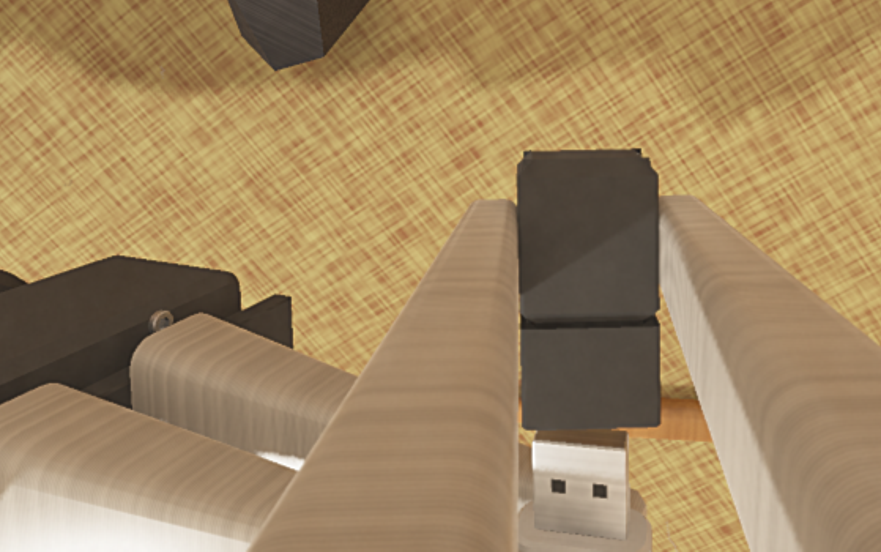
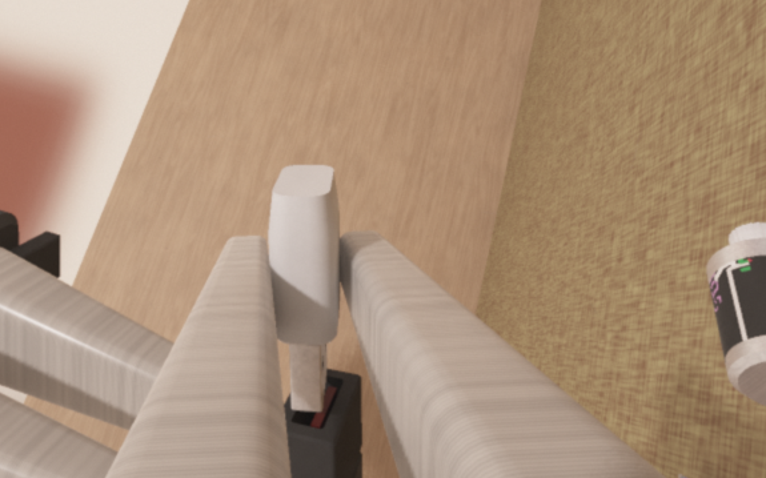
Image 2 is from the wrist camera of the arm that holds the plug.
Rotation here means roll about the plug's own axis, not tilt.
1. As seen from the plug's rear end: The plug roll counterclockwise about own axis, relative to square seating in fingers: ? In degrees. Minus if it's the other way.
-11
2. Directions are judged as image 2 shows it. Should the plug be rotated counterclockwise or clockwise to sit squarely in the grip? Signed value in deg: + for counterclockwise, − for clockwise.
11
